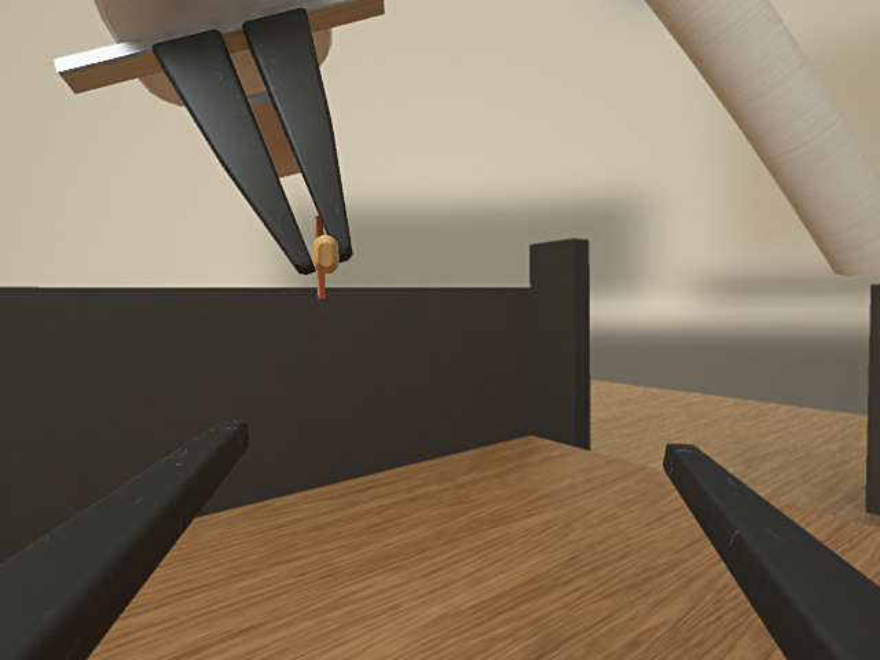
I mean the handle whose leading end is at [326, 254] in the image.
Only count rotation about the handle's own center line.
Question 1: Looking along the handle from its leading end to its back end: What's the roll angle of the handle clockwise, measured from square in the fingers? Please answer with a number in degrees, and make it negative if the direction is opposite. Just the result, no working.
19
